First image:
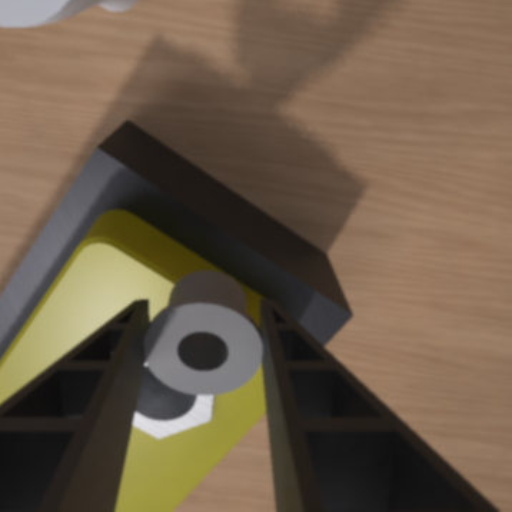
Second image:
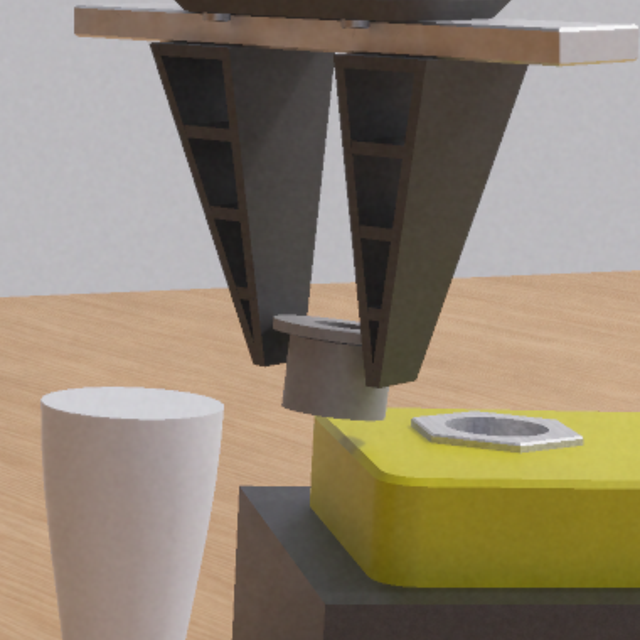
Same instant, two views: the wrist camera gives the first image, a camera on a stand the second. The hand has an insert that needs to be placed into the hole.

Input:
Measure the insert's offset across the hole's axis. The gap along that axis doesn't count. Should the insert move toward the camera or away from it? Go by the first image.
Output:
away
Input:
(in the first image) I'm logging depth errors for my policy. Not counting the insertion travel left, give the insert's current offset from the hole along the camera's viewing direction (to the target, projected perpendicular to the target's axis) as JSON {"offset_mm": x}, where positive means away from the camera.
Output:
{"offset_mm": -33.4}
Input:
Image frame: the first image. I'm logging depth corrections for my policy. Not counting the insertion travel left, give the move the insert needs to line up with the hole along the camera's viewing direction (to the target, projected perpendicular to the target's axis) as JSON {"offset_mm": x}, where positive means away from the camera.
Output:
{"offset_mm": 33.4}
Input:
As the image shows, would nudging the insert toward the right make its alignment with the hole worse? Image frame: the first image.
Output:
Yes
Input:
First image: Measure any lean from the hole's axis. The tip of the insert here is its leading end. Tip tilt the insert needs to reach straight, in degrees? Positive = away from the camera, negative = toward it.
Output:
+5°
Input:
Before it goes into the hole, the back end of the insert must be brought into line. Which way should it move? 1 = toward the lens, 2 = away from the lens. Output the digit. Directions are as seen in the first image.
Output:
1
